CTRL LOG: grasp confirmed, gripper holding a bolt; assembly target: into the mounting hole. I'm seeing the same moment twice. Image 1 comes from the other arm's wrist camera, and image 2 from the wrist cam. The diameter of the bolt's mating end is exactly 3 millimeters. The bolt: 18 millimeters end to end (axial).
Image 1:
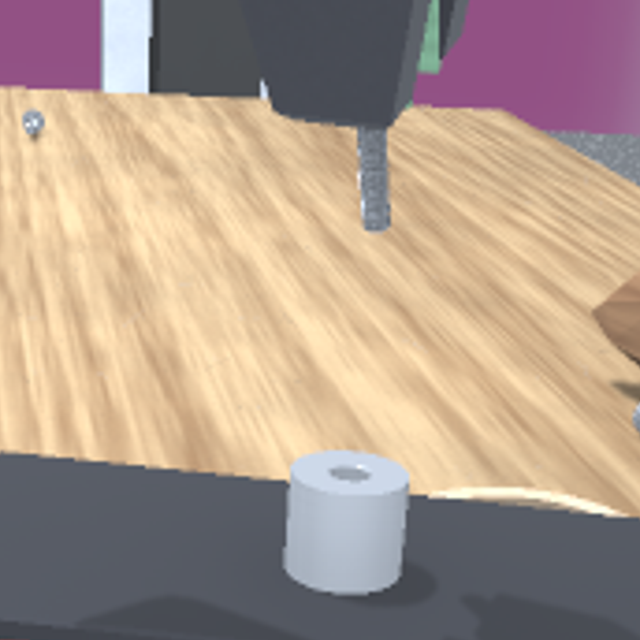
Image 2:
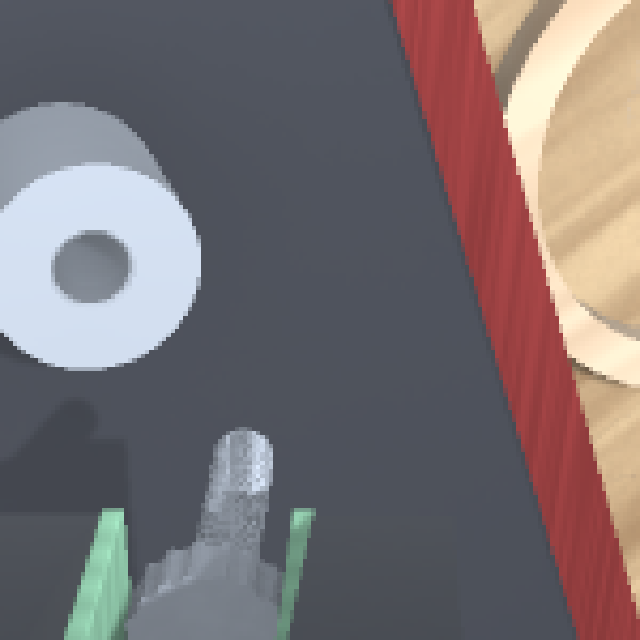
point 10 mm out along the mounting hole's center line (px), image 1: (357, 384)
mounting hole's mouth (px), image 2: (92, 269)
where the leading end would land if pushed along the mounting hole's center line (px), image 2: (139, 257)
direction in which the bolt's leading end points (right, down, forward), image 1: [0.06, 0.72, 0.69]
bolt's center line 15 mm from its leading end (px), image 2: (215, 613)
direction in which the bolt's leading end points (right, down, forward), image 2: [-0.01, -0.48, 0.88]
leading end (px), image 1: (376, 226)
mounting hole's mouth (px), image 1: (350, 472)
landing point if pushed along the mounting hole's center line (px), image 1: (356, 463)
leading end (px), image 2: (244, 454)

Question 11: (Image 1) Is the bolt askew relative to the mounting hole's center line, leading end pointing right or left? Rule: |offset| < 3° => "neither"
right

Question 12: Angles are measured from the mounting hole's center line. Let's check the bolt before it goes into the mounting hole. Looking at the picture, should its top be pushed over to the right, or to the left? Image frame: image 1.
Right
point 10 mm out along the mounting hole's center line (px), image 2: (125, 337)

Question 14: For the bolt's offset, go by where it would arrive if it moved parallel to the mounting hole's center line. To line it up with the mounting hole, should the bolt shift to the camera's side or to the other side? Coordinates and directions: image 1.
the camera's side

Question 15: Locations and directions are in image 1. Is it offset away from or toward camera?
Away

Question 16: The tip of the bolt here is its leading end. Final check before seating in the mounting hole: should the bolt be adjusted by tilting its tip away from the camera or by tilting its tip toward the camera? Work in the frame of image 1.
It should be adjusted by tilting its tip 17° toward the camera.

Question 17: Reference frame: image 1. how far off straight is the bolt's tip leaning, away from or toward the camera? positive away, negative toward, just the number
+17°
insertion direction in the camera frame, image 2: [-0.33, -0.47, 0.82]
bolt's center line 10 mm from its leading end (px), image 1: (371, 135)

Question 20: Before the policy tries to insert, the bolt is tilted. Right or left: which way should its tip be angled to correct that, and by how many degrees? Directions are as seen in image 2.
Left, 17 degrees
